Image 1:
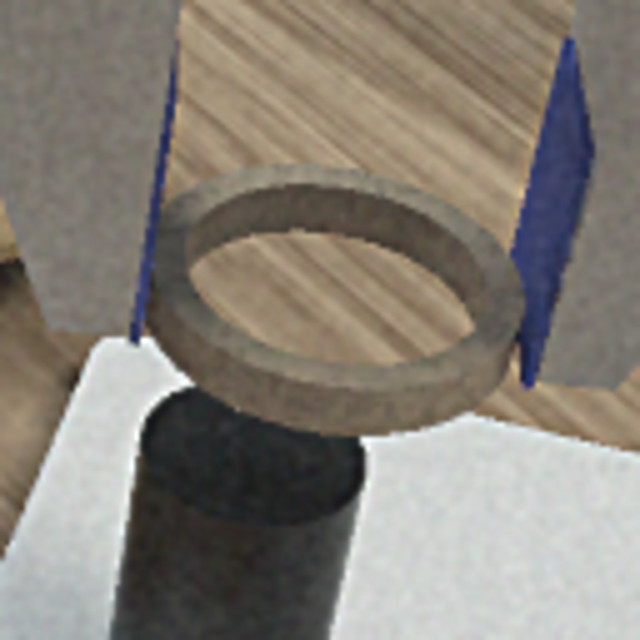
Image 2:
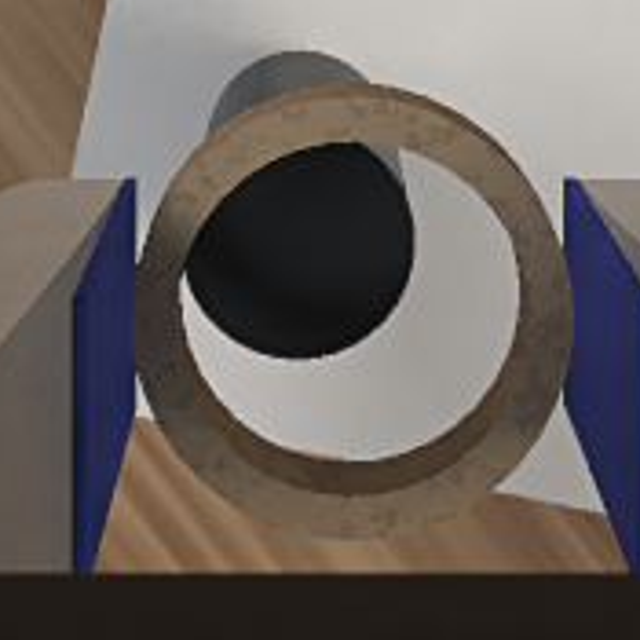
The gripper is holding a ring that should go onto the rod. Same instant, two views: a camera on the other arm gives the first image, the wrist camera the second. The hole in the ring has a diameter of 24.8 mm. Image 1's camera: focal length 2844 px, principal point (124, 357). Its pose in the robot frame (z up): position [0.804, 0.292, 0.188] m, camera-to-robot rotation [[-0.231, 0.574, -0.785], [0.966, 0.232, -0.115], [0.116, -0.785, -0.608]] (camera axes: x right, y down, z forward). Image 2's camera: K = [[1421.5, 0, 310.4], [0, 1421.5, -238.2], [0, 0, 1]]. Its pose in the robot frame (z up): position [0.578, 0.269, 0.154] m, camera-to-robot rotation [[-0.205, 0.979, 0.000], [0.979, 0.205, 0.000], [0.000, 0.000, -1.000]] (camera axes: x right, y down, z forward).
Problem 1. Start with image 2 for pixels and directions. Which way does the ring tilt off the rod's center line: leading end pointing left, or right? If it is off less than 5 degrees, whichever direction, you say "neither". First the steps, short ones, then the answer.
Leading end at (350, 292)
10 mm back along its center line: (354, 348)
If it were straight, that would be at (354, 348)
The difference has a component of 0.0 px left
At about 15.13 px/mm, that's 0.0 / 15.13 = 0.0 mm
Its tail end leans asin(0.0 / 10) = 0° that way
So: neither
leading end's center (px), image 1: (326, 319)
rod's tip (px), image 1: (254, 450)
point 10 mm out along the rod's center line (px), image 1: (271, 358)
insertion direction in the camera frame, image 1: [-0.12, 0.79, 0.61]
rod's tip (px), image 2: (297, 242)
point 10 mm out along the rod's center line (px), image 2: (296, 286)
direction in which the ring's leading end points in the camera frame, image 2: [0.00, 0.00, 1.00]
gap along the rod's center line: 13.9 mm
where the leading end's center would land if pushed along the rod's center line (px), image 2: (345, 229)
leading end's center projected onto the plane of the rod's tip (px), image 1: (300, 447)
